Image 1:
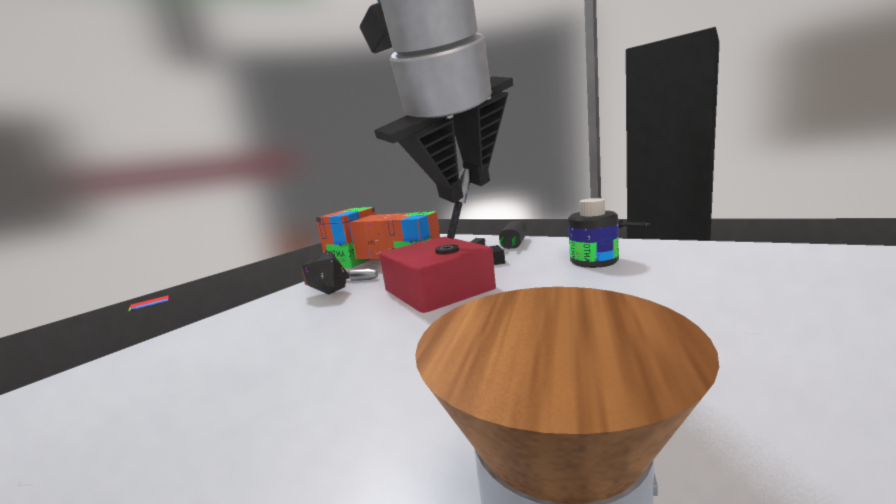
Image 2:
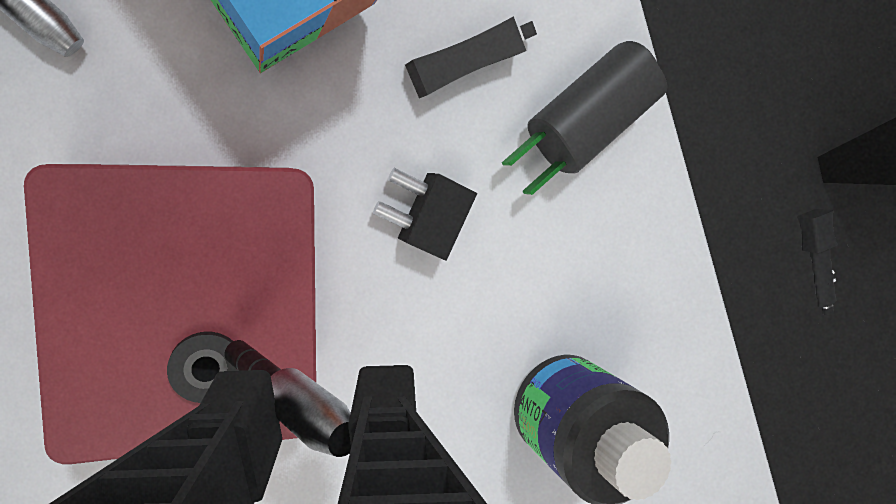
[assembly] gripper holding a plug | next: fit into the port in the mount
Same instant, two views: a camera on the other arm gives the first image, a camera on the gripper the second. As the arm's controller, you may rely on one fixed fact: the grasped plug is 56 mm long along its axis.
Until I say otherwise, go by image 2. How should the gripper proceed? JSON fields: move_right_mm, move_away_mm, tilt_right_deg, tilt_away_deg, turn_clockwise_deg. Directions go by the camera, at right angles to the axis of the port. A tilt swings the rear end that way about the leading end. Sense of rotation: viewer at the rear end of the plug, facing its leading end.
{"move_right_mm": -6.5, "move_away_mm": 7.3, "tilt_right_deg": -22, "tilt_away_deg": 1, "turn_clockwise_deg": 0}
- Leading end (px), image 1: [450, 238]
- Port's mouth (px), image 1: [446, 247]
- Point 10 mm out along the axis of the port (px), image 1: [445, 235]
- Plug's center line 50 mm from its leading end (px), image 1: [464, 177]
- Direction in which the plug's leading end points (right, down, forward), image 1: [-0.23, 0.97, 0.09]
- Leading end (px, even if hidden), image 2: [235, 350]
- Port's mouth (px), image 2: [205, 369]
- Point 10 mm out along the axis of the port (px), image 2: [202, 382]
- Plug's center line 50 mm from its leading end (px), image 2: [328, 426]
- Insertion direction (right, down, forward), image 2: [-0.30, -0.14, 0.94]
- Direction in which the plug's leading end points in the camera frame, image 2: [-0.63, -0.17, 0.76]
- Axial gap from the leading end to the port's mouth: 0.5 cm
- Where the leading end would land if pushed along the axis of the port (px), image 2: [236, 345]
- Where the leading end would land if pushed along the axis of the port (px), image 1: [451, 244]
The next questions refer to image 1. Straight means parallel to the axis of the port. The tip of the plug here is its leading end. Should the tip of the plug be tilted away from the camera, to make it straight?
Yes
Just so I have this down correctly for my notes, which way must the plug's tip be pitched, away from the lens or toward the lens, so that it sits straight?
Away
